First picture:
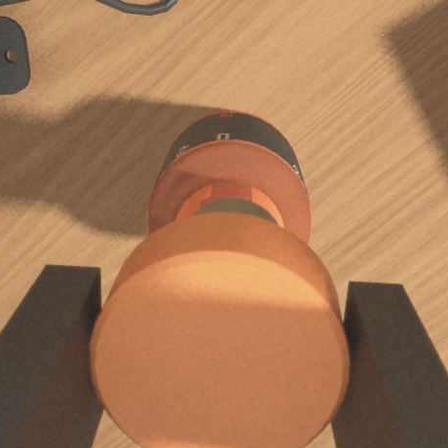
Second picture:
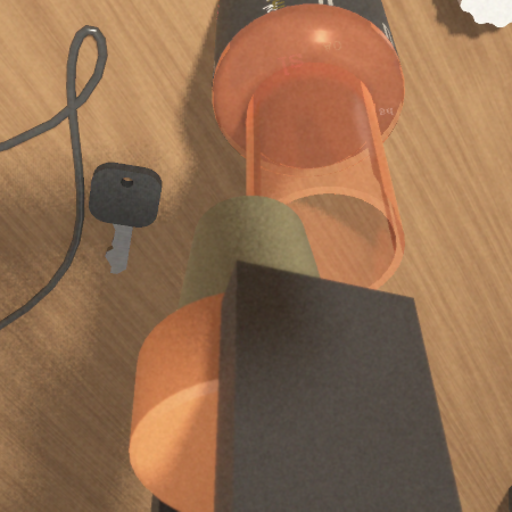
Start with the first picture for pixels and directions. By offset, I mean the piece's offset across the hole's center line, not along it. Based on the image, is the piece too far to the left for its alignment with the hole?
No
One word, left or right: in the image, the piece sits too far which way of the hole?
right
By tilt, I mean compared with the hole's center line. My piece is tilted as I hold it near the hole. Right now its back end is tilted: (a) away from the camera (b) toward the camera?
a
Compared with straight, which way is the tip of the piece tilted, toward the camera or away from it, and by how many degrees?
Toward the camera, 2.3°
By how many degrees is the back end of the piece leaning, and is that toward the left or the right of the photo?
1.8°, toward the left.
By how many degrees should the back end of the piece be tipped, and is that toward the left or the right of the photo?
1.8°, toward the right.
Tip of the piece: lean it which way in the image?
Left
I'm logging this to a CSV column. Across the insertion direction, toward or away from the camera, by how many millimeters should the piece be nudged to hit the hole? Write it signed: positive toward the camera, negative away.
-14
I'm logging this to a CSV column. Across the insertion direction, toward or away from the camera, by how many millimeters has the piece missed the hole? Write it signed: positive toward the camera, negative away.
14
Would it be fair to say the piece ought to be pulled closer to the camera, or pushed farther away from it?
pushed
